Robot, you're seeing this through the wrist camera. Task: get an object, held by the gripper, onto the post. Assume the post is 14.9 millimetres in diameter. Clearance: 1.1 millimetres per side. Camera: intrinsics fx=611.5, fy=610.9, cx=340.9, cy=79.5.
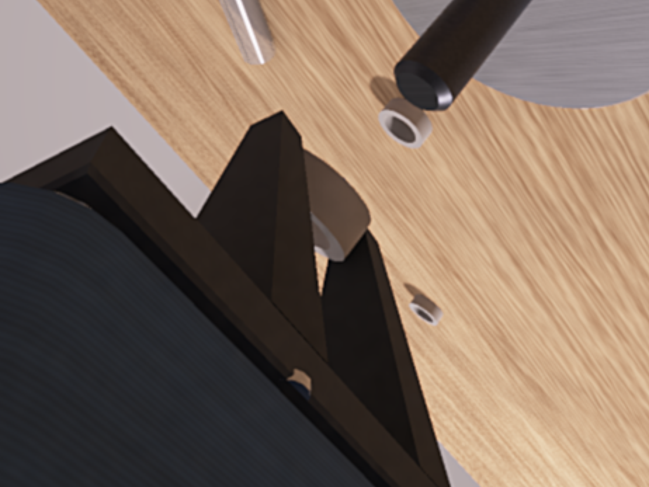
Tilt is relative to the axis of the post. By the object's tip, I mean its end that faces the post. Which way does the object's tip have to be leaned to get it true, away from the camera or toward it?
Away
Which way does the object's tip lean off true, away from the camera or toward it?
Toward
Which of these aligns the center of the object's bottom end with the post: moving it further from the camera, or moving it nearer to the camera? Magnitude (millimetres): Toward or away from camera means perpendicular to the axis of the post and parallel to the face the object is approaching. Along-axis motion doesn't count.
1 mm further
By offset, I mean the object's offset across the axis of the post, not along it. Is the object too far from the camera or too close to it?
Too close to the camera, by 1 mm.
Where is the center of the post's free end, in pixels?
(417, 92)
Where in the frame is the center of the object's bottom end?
(322, 184)
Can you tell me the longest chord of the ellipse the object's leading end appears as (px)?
123
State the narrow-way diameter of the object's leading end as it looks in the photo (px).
37
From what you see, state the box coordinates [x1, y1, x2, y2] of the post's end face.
[395, 72, 439, 110]
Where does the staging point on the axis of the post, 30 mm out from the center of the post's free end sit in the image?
(332, 194)
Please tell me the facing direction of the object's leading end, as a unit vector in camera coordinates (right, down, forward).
[0.60, -0.67, 0.43]
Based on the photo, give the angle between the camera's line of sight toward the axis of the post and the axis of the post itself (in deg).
58.8
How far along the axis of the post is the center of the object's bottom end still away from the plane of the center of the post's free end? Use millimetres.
30 mm
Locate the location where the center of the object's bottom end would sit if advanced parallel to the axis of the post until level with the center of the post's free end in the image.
(408, 81)
